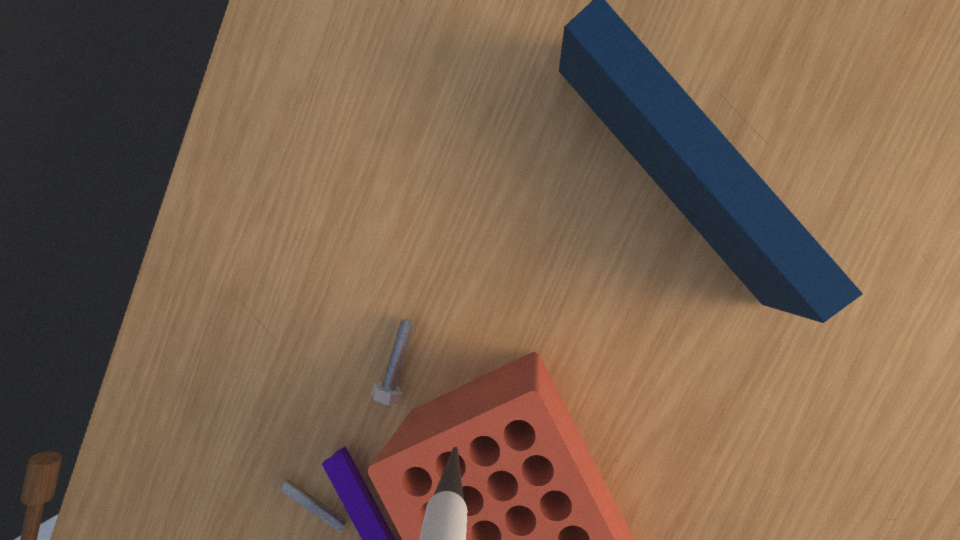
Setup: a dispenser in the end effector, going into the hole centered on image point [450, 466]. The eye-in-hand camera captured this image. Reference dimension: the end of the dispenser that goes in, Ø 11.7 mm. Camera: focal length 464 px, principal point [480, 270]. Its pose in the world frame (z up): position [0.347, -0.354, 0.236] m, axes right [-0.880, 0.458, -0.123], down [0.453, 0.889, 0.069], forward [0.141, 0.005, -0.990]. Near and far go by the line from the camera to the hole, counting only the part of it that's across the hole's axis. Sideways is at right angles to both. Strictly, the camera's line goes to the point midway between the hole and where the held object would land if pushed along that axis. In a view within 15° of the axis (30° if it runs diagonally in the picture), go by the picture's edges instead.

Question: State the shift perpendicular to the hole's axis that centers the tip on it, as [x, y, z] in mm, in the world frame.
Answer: [12.6, 12.3, 0.0]
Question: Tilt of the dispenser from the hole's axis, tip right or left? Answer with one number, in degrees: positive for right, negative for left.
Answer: -5
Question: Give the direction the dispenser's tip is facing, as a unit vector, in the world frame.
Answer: [0.14, 0.01, -0.99]
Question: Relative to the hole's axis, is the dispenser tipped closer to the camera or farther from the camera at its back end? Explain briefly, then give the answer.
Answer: If it were straight, the dispenser would be seen about 27° from end-on
It's seen about 21° from end-on
Its back end leans 27 - 21 = 6° closer to the camera, so its tip points farther from the camera
Answer: Closer
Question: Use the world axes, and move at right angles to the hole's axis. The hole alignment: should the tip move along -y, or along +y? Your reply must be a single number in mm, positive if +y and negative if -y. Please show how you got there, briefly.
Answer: Move right ≈ 0.7 mm, along [-0.67, 0.74, 0.00]
Move farther from the camera ≈ 17.6 mm, along [0.74, 0.67, 0.00]
y: 0.7 × 0.74 + 17.6 × 0.67 = 12.3 mm
Answer: 12.3
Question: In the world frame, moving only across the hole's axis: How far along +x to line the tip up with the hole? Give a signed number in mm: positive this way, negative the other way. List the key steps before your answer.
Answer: Move right ≈ 0.7 mm, along [-0.67, 0.74, 0.00]
Move farther from the camera ≈ 17.6 mm, along [0.74, 0.67, 0.00]
x: 0.7 × -0.67 + 17.6 × 0.74 = 12.6 mm
Answer: 12.6
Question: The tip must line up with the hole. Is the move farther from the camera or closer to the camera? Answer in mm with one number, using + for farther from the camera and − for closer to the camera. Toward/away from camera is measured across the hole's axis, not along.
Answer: 17.6
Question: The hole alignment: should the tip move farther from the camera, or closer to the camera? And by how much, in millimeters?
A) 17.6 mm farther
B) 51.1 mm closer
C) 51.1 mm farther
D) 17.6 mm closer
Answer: A
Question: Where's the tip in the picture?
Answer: [455, 449]
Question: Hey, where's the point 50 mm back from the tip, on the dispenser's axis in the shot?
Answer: [447, 508]
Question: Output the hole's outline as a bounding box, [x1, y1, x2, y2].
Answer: [434, 451, 465, 481]
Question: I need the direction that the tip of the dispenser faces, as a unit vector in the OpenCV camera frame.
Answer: [0.00, 0.00, 1.00]
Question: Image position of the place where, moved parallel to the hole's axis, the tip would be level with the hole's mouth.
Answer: [461, 433]
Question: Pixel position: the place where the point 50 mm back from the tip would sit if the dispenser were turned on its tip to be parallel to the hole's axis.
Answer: [428, 518]
